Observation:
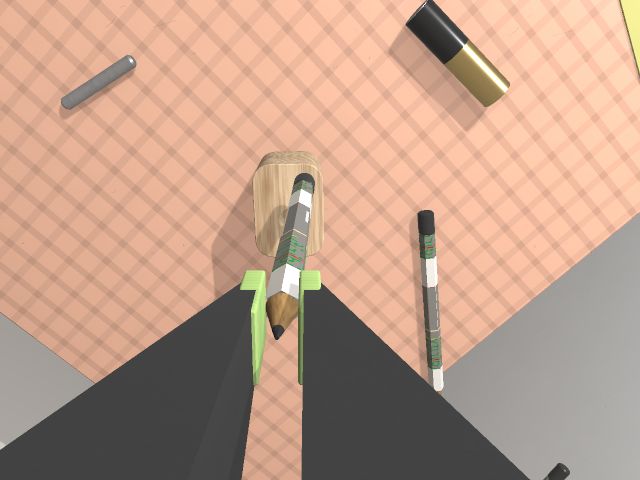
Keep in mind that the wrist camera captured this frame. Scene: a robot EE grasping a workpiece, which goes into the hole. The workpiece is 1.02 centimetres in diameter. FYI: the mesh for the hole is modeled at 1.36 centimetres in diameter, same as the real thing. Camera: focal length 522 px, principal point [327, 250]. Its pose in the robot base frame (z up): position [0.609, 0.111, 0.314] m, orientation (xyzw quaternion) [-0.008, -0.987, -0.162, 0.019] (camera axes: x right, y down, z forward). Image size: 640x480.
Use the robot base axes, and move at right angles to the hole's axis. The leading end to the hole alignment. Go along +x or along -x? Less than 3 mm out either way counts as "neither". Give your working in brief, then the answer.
Move right ≈ -7.4 mm, along [-1.00, 0.01, 0.00]
Move toward the bottom of the picture ≈ 23.7 mm, along [0.01, 1.00, 0.00]
x: -7.4 × -1.0 + 23.7 × 0.01 = 7.6 mm
Answer: +x
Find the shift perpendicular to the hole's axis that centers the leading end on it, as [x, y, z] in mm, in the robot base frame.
[7.6, 23.6, 0.0]
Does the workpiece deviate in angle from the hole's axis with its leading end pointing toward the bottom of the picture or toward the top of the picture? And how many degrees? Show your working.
Leading end at [304, 182]
50 mm back along its center line: [298, 215]
If it were straight, that would be at [304, 207]
The difference has a component of 7.9 px toward the bottom of the picture
At about 2.45 px/mm, that's 7.9 / 2.45 = 3.2 mm
Its tail end leans asin(3.2 / 50) = 4° that way, so its leading end points toward the top of the picture
Answer: up, 4°
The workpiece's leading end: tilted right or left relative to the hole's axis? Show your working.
Leading end at [304, 182]
50 mm back along its center line: [298, 215]
If it were straight, that would be at [304, 207]
The difference has a component of 5.7 px left
At about 2.53 px/mm, that's 5.7 / 2.53 = 2.3 mm
Its tail end leans asin(2.3 / 50) = 3° that way, so its leading end points right
Answer: right
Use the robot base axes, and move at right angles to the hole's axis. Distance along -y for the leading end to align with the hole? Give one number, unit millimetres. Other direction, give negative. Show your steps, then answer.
Move right ≈ -7.4 mm, along [-1.00, 0.01, 0.00]
Move toward the bottom of the picture ≈ 23.7 mm, along [0.01, 1.00, 0.00]
y: -7.4 × 0.01 + 23.7 × 1.0 = 23.6 mm
Answer: -23.6
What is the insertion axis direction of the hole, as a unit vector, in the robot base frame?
[0.00, 0.00, -1.00]
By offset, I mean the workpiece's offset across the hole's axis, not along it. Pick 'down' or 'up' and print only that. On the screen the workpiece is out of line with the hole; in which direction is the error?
up
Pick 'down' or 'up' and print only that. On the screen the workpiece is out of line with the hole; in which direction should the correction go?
down
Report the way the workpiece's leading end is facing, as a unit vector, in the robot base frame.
[-0.05, -0.06, -1.00]
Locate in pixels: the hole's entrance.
[291, 220]
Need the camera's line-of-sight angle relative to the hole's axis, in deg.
15°
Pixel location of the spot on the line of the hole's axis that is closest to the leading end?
[290, 229]
